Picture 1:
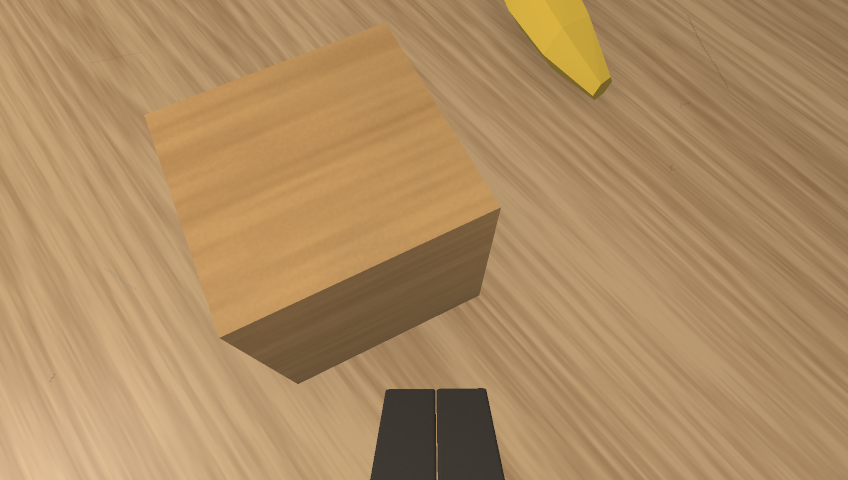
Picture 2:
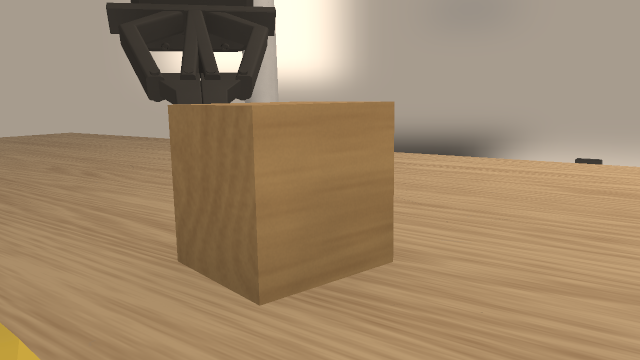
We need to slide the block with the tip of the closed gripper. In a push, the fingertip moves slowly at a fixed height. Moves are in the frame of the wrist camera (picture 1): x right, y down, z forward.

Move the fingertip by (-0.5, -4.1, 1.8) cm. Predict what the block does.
It slides, and turns counterclockwise by about 20° (seen from above).

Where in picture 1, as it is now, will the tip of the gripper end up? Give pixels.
(411, 201)

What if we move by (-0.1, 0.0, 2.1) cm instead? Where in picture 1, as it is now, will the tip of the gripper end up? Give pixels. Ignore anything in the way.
(430, 376)

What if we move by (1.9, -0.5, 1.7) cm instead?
(517, 359)

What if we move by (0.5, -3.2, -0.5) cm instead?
(463, 242)

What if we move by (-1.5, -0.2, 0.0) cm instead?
(357, 396)
